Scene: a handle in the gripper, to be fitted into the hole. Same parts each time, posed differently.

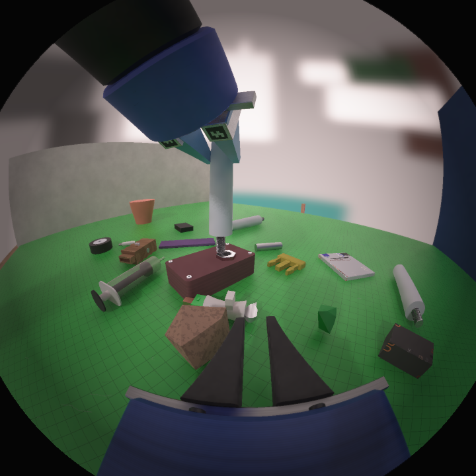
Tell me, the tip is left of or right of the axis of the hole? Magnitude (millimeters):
6 mm left

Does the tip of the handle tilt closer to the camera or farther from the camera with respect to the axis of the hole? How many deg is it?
0 deg

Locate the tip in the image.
(220, 251)

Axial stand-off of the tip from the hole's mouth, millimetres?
1 mm

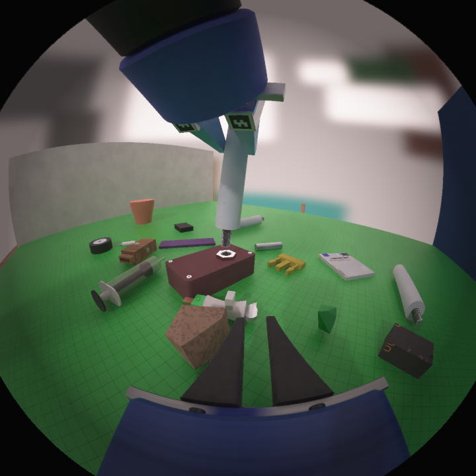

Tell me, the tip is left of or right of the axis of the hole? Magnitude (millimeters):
1 mm left

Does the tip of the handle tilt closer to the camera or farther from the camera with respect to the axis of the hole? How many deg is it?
2 deg farther

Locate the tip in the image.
(225, 245)

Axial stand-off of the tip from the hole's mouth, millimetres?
10 mm

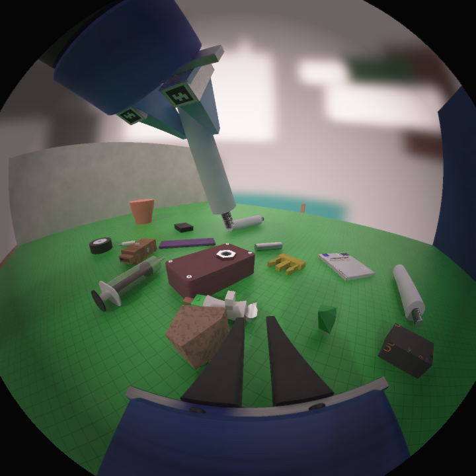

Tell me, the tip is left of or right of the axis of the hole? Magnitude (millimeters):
4 mm right

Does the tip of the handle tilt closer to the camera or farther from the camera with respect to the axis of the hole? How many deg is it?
14 deg farther

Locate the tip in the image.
(230, 226)

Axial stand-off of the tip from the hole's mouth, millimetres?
30 mm
